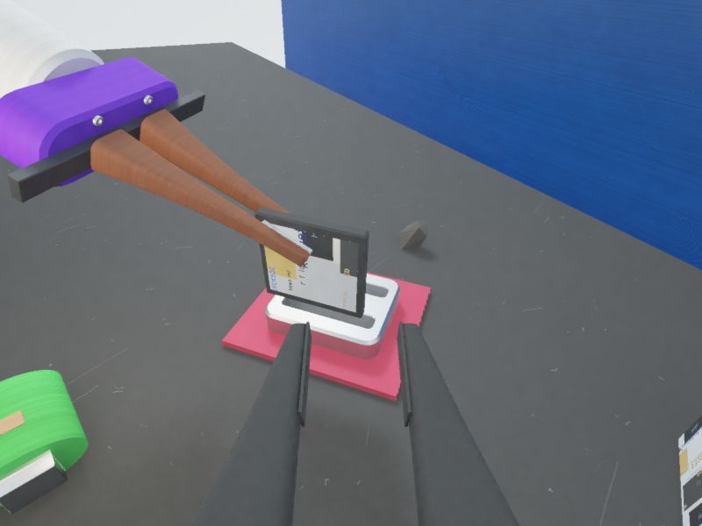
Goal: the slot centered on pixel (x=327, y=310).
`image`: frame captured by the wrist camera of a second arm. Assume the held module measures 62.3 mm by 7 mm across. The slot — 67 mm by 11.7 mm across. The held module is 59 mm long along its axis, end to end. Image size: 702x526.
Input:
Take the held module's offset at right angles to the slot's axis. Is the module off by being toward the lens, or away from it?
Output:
Toward the lens, 21.0 mm.
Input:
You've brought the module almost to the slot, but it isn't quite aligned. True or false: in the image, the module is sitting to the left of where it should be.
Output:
True
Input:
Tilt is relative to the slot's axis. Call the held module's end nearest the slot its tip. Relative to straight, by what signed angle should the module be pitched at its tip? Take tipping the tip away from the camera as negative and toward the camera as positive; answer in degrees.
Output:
+2°
